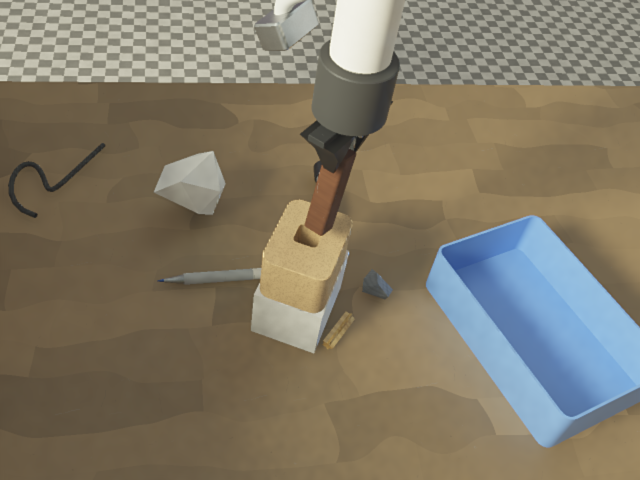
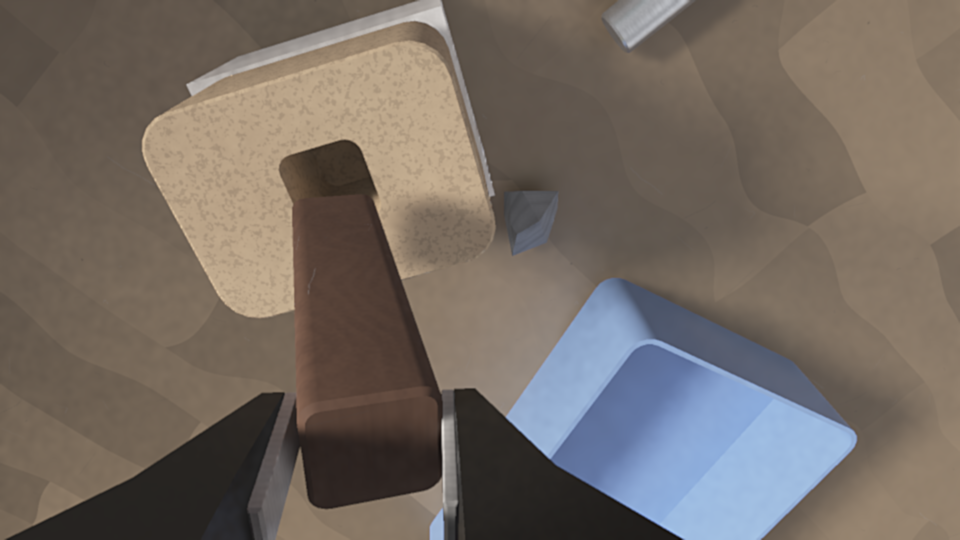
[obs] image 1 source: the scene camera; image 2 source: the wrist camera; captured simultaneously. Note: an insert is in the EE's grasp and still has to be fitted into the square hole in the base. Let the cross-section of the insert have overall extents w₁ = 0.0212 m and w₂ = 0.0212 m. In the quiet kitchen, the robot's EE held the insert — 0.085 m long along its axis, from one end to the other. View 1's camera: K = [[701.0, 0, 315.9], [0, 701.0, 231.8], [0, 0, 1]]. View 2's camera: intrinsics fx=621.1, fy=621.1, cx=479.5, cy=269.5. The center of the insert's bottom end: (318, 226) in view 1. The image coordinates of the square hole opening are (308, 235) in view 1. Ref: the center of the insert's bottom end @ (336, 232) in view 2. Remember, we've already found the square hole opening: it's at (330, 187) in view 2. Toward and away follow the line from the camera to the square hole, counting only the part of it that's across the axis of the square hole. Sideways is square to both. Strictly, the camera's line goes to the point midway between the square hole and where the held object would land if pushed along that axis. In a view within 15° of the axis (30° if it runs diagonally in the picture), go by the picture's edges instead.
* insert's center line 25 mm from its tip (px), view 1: (324, 205)
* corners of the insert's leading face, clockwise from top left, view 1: (304, 226), (315, 217), (332, 227), (321, 236)
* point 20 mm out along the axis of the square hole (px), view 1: (310, 221)
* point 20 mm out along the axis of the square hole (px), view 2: (319, 213)
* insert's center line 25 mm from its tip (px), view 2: (343, 274)
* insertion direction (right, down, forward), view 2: [-0.07, -0.46, 0.89]
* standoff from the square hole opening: 15.5 mm
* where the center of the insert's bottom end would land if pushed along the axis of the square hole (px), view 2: (343, 210)
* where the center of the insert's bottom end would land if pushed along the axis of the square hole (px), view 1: (316, 237)
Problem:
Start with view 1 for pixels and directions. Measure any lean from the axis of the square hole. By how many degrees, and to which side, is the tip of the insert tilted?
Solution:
6° to the left
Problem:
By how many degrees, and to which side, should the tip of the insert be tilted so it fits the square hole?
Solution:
6° to the right
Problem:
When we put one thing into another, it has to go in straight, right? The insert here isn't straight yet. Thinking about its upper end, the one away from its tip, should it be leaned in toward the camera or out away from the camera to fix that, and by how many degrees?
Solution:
In toward the camera, 10 degrees.
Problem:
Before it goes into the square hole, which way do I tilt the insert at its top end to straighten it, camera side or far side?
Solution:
Camera side
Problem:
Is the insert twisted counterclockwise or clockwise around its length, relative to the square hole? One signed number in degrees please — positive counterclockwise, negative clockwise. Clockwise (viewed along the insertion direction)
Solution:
-17
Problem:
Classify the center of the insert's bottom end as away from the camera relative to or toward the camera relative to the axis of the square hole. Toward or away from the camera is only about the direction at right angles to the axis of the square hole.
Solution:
toward
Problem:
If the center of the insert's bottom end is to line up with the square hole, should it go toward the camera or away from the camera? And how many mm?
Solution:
0.8 mm away
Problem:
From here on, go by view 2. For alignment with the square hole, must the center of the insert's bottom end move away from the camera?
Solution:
no
